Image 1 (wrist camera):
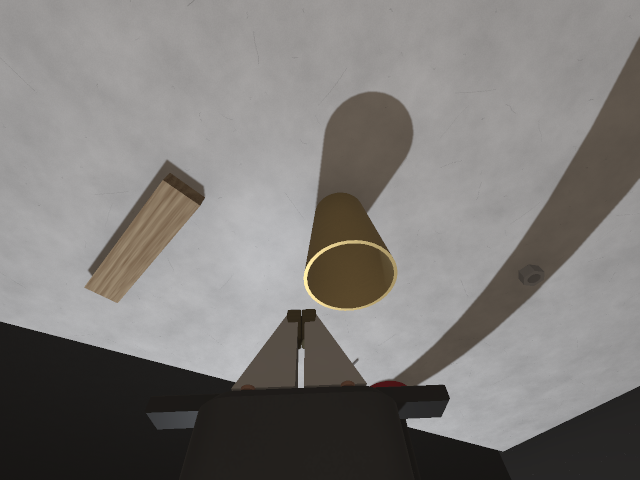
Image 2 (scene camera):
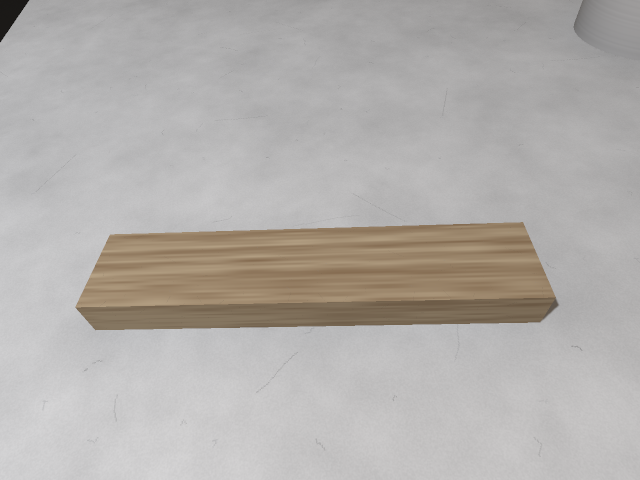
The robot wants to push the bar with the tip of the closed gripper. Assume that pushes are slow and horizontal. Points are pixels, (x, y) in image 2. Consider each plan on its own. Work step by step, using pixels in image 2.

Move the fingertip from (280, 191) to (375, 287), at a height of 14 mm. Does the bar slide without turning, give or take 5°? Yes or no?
Center of mass: (311, 275)
Looking along the push, its line passes 17 mm left of the center of mass.
Pushing on the left turns it clockwise.
Answer: No

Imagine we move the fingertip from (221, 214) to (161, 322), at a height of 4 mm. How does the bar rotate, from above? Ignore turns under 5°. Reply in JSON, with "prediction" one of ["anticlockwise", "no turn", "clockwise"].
Center of mass: (311, 275)
Looking along the push, its line passes 61 mm right of the center of mass.
Pushing on the right turns it counterclockwise.
Answer: {"prediction": "anticlockwise"}

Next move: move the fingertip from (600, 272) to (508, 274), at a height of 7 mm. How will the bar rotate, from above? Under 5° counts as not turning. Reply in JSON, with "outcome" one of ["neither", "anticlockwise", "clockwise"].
Center of mass: (311, 275)
The line of the push goes through the center of mass.
That leaves almost no lever to turn it.
Answer: {"outcome": "neither"}

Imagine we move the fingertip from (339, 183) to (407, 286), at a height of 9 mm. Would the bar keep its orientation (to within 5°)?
Center of mass: (311, 275)
Looking along the push, its line passes 38 mm left of the center of mass.
Pushing on the left turns it clockwise.
Answer: No.

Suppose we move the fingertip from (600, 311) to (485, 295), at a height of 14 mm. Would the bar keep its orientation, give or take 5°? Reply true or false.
Center of mass: (311, 275)
Looking along the push, its line passes 1 mm left of the center of mass.
That leaves almost no lever to turn it.
Answer: true
